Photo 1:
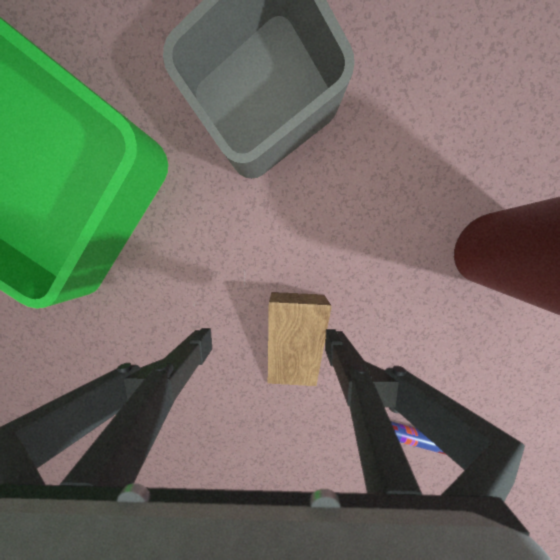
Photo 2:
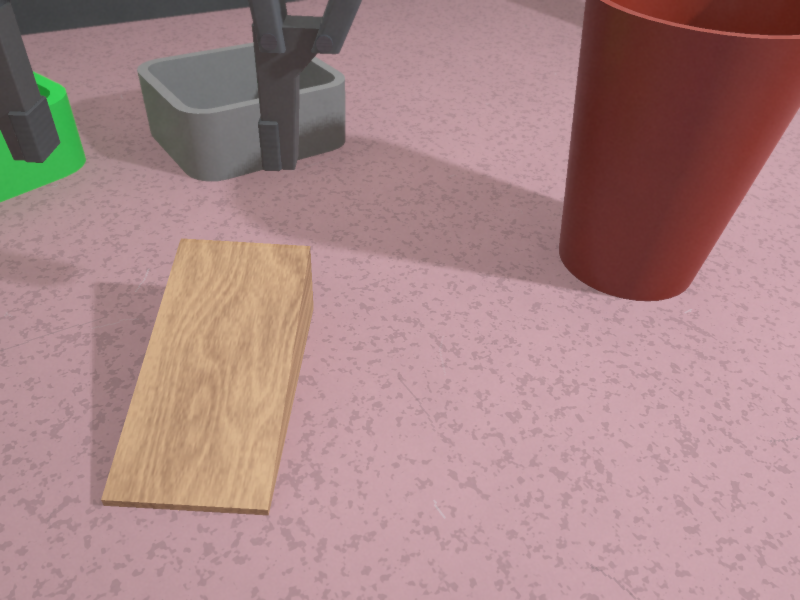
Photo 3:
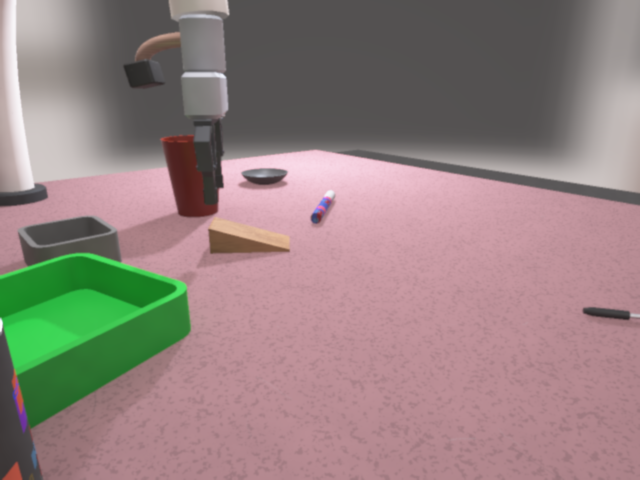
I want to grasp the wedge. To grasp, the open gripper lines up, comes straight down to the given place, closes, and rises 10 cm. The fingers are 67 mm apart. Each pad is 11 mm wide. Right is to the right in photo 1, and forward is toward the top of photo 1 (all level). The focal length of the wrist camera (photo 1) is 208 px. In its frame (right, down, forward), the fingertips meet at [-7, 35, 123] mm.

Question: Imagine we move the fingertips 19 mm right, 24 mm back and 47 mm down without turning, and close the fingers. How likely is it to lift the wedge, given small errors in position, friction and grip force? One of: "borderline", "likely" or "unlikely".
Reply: borderline
